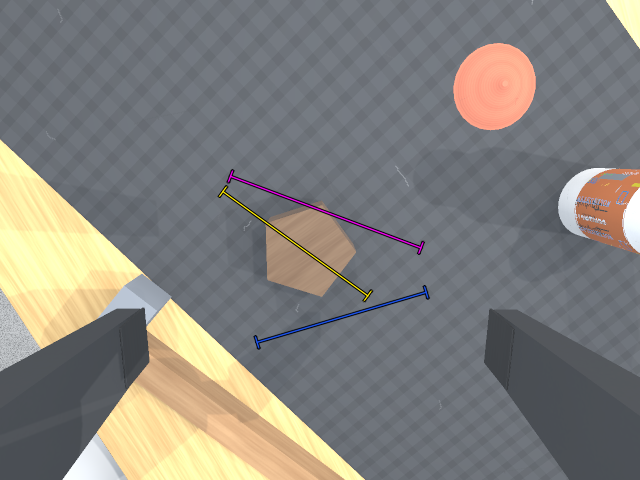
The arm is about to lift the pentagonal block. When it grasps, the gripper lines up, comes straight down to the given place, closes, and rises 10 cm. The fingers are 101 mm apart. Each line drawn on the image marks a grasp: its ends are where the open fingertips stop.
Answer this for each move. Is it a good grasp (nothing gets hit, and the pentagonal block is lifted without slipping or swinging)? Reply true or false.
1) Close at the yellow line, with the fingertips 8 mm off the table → true
